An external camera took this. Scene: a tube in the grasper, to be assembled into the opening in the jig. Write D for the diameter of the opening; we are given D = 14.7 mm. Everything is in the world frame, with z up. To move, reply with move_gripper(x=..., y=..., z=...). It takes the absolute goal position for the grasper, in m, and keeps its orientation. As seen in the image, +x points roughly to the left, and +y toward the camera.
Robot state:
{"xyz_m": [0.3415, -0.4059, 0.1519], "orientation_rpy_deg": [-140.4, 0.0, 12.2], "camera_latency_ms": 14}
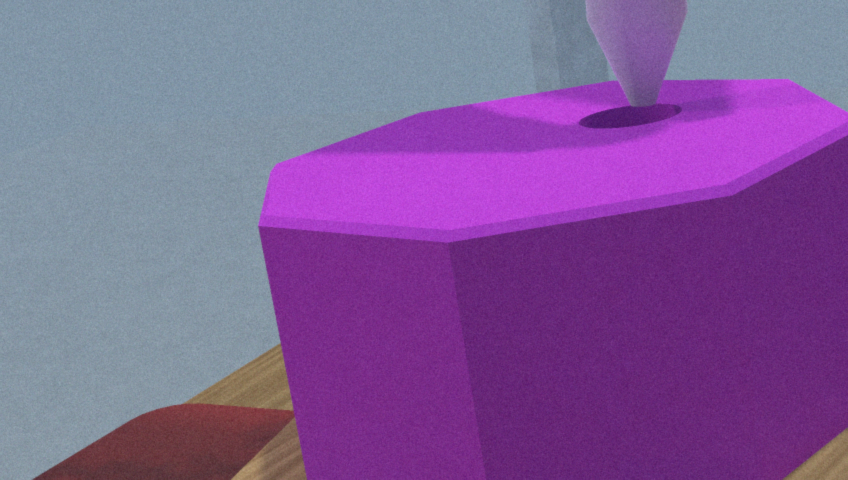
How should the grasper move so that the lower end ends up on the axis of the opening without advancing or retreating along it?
move_gripper(x=0.3436, y=-0.4043, z=0.1519)

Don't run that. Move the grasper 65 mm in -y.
move_gripper(x=0.3415, y=-0.4709, z=0.1519)

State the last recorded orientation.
[-140.4, 0.0, 12.2]
